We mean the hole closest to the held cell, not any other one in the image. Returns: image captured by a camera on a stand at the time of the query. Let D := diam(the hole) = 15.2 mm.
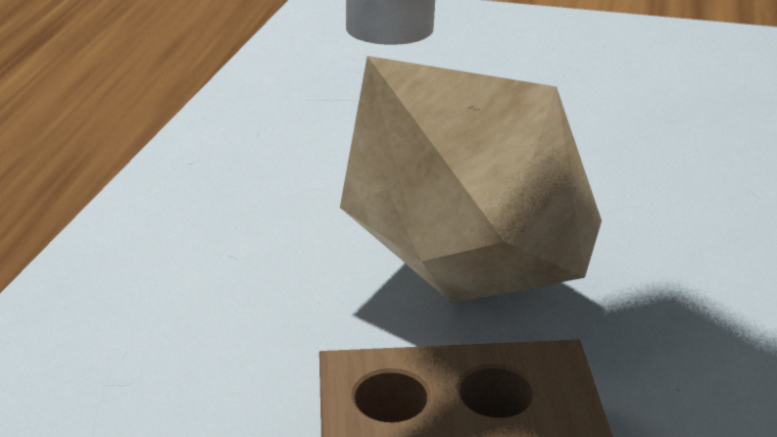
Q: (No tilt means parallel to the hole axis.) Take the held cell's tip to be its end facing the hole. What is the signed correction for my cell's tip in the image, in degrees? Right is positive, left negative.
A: 2°

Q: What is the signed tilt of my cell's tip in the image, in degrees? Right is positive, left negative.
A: -2°

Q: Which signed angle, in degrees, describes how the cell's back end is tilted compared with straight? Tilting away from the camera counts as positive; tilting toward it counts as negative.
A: +3°

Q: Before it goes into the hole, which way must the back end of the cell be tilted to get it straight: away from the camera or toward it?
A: The back end must be tilted 3° toward the camera.

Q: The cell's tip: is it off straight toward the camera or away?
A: Toward, by 3°.
